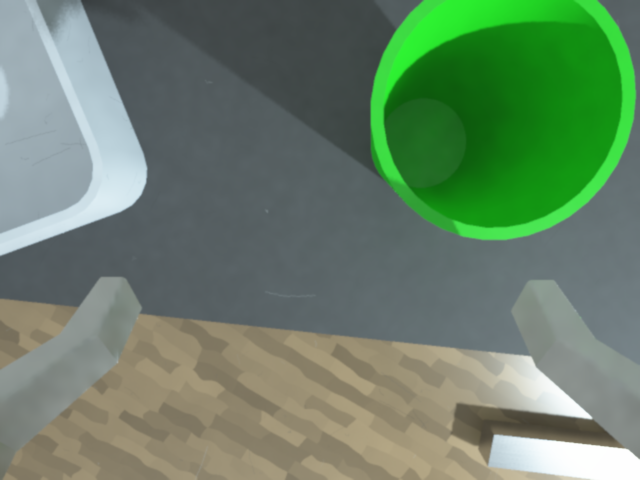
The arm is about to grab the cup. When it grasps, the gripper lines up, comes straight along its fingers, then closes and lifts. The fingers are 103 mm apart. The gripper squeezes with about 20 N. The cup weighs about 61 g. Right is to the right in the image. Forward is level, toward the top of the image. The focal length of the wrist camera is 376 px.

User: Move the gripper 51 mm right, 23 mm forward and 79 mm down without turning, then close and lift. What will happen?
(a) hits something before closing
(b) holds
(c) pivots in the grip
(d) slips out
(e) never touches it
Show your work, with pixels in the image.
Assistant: Open fingertips: [325, 198] and [547, 199]
Their height above the table: 25 mm
Way in: clear.
The fingers overlap it by 16 mm from their tips.
They meet a corner or a slope.
That's too steep for friction to hold.
Answer: d
